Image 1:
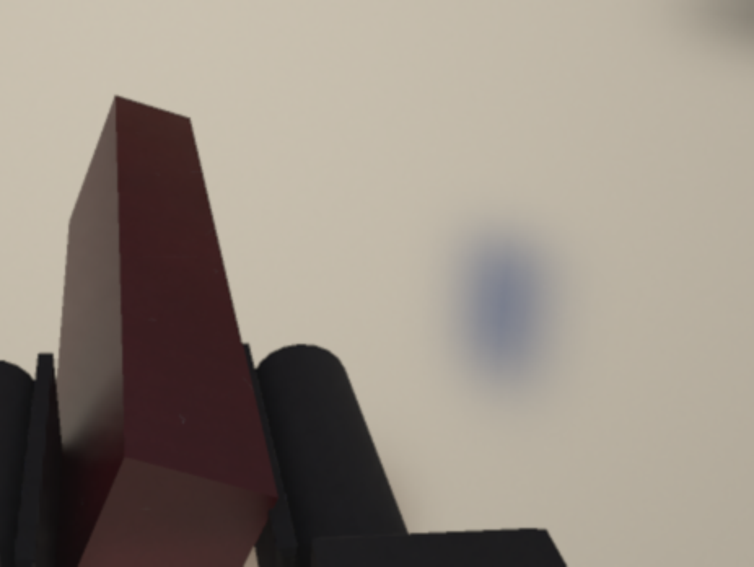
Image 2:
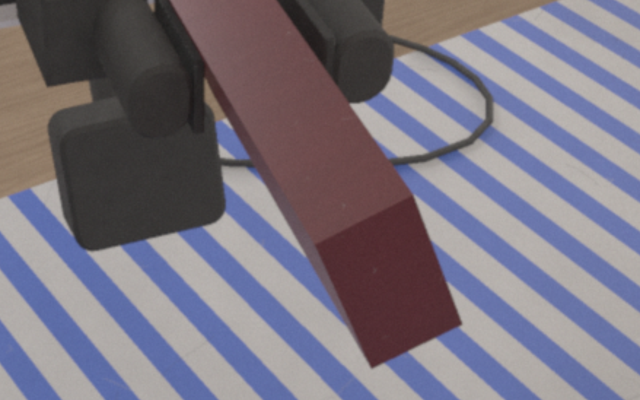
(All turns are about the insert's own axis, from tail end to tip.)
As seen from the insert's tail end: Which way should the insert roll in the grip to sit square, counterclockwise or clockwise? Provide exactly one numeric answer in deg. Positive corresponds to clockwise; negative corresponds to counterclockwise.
-22
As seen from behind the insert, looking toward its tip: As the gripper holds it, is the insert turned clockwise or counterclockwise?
Clockwise
